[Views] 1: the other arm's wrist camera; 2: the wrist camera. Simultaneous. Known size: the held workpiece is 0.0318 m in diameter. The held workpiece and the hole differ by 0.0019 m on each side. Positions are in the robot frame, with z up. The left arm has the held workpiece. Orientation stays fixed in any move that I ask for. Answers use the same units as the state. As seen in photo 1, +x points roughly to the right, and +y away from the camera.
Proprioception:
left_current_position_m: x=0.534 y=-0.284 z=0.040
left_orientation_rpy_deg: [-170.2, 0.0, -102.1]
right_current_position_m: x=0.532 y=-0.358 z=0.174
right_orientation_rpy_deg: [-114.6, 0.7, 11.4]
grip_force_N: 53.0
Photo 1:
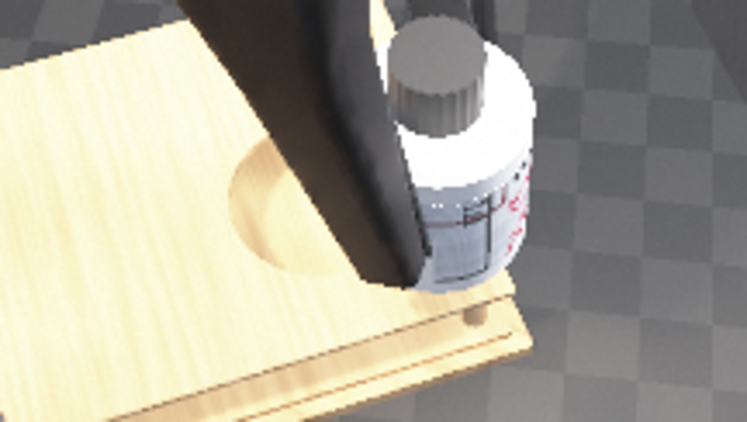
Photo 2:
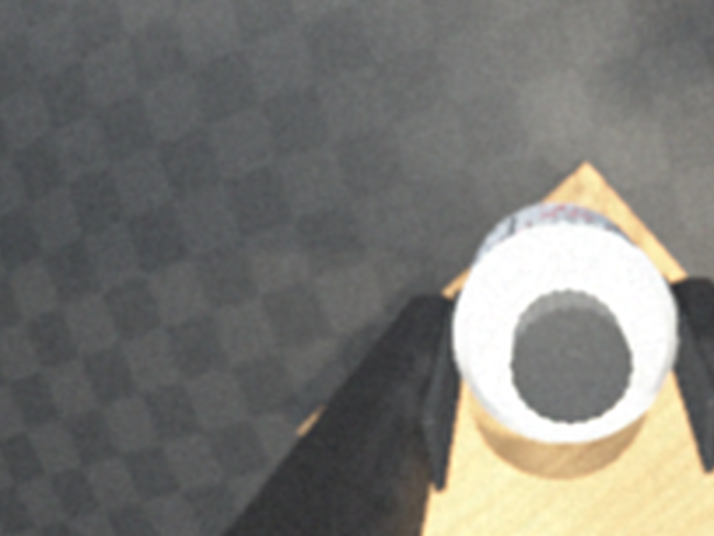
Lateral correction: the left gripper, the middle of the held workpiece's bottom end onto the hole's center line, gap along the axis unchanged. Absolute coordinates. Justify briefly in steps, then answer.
Now at x=0.534 y=-0.284 z=0.040
Move by x=-0.022 y=0.006 z=0.000
x: 0.534 - 0.022 = 0.512
y: -0.284 + 0.006 = -0.278
z: 0.040 + 0.000 = 0.040
Answer: x=0.512 y=-0.278 z=0.040
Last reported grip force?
53.0 N
